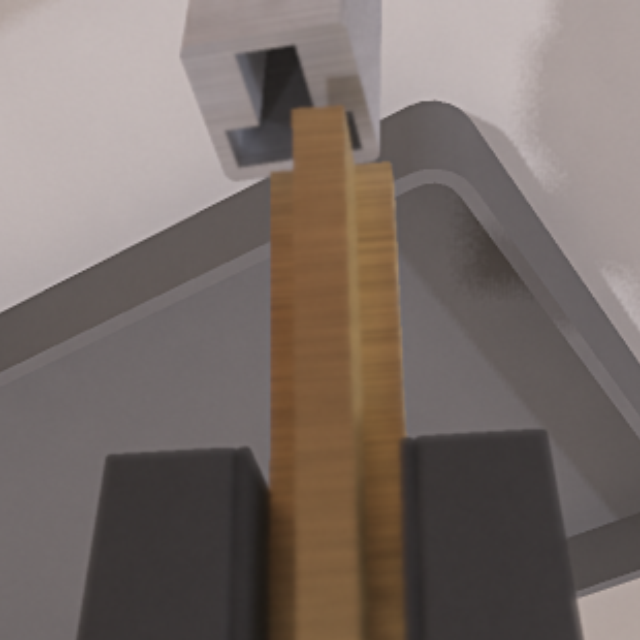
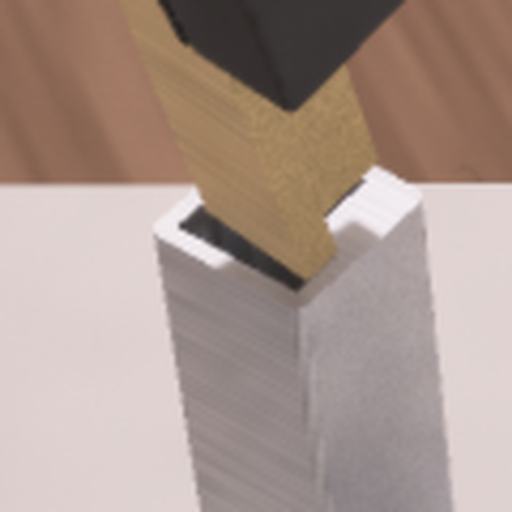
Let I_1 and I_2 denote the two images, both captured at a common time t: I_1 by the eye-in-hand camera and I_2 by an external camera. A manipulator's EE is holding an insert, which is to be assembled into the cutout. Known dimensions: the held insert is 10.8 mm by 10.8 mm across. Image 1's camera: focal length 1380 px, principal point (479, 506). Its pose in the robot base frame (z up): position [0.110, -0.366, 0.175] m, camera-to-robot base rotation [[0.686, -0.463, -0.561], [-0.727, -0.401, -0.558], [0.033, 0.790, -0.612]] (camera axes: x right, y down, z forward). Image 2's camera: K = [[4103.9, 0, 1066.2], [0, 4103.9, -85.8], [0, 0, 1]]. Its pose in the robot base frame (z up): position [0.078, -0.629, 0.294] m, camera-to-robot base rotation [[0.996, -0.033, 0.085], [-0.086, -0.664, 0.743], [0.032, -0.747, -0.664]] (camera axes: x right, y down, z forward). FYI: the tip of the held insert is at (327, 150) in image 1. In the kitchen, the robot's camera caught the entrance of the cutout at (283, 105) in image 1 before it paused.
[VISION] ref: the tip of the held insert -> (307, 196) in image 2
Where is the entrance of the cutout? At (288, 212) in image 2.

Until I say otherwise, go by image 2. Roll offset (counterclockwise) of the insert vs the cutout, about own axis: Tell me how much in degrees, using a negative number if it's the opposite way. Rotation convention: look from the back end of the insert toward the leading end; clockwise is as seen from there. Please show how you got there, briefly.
Across its leading end, its midline runs from (255, 245) to (358, 147)
Matched to the cutout, that would run from (261, 248) to (353, 144)
So it's rolled about 6° clockwise
=> -6

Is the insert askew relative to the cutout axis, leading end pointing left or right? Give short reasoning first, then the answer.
Leading end at (307, 196)
10 mm back along its center line: (277, 117)
If it were straight, that would be at (295, 99)
The difference has a component of 19.6 px left
At about 14.08 px/mm, that's 19.6 / 14.08 = 1.4 mm
Its back end leans asin(1.4 / 10) = 8° that way, so its leading end points right
=> Right

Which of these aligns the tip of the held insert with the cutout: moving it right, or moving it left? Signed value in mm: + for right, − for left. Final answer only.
-1.6

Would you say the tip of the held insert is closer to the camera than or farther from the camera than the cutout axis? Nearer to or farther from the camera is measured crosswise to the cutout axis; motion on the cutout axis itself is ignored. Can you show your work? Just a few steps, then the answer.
Image 2: leading end at (307, 196), cutout at (288, 212)
Image 1: leading end at (327, 150), cutout at (283, 105)
Let g be the gap along the axis, d the offset away from image 2's camera, and s the offset to the right in image 2
s ≈ 1.6 mm
In image 2 it looks 1.0 mm out along the axis: 0.7 g + 0.71 d = 1.0
In image 1 it looks 3.3 mm out along the axis: 0.59 g - 0.33 d - 0.73 s = 3.3
Solving: g = 5.4 mm, d = -3.9 mm
=> Closer

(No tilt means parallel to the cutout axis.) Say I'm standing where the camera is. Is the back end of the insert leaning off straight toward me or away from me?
Toward

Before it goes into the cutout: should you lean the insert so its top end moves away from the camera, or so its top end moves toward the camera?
away
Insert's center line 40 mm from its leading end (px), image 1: (336, 564)
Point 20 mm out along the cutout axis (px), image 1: (269, 257)
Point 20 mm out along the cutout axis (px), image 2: (262, 18)
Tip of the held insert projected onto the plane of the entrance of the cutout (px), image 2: (314, 245)
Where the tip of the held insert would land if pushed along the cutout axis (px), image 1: (329, 113)
